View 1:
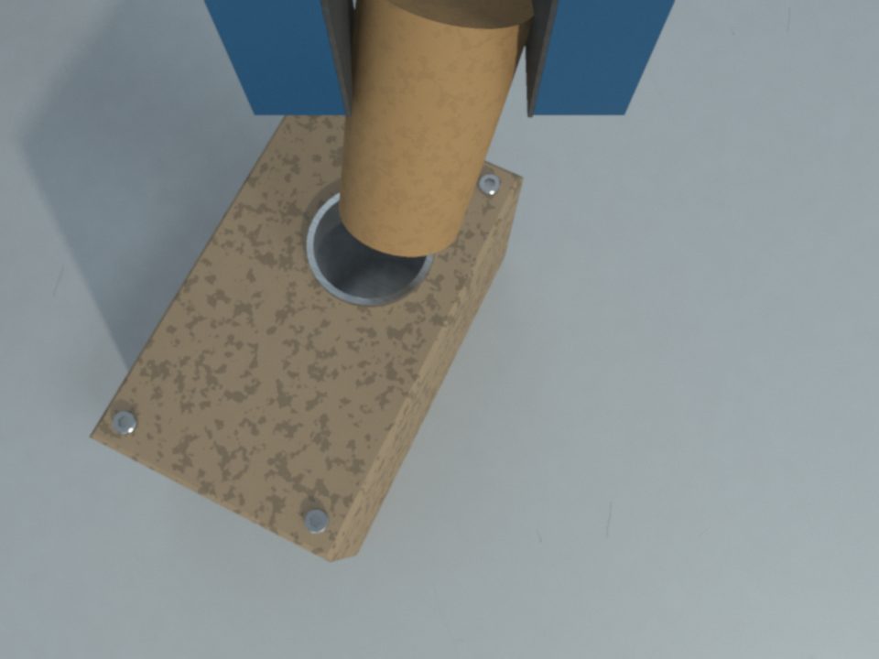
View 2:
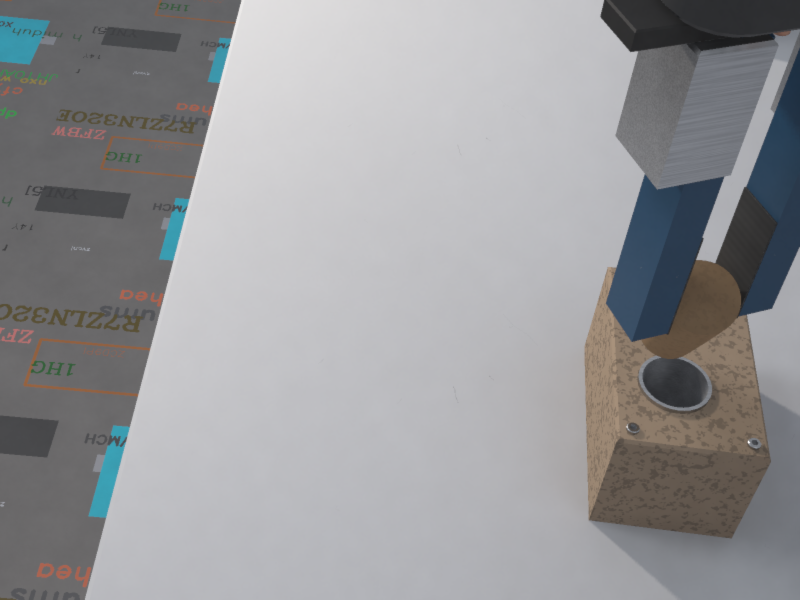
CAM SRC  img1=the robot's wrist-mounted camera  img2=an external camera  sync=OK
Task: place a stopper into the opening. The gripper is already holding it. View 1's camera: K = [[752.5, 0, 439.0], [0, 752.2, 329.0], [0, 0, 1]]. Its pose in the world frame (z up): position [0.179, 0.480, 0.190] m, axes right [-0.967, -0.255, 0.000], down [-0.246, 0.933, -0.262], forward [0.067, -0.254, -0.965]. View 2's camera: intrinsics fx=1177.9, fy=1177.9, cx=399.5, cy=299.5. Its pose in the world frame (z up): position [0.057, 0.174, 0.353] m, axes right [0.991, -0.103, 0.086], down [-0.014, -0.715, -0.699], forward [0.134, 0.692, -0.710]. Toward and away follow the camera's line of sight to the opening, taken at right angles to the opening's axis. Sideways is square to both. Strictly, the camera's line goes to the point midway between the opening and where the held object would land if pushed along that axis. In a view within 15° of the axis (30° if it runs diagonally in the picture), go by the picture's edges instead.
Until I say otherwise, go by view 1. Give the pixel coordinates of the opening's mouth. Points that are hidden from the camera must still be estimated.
(370, 243)
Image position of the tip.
(400, 213)
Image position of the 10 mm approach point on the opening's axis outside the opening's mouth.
(366, 223)
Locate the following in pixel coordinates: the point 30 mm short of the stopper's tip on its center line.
(435, 48)
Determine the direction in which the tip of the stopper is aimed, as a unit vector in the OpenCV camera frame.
[-0.20, 0.65, 0.73]
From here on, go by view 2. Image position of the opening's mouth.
(675, 381)
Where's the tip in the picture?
(668, 329)
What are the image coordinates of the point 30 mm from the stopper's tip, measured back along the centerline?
(693, 305)
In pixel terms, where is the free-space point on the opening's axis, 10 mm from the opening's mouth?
(682, 363)
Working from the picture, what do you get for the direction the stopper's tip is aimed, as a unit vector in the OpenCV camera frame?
[-0.04, 0.27, 0.96]
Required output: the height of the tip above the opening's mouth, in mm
25 mm
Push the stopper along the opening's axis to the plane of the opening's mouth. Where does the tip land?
(651, 376)
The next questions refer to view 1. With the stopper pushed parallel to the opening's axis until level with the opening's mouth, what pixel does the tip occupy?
(406, 264)
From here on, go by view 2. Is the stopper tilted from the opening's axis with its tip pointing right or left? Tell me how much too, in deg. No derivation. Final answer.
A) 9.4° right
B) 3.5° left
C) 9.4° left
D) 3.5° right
C
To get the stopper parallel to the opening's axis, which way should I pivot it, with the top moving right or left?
Left
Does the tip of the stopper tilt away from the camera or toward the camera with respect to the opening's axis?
Away
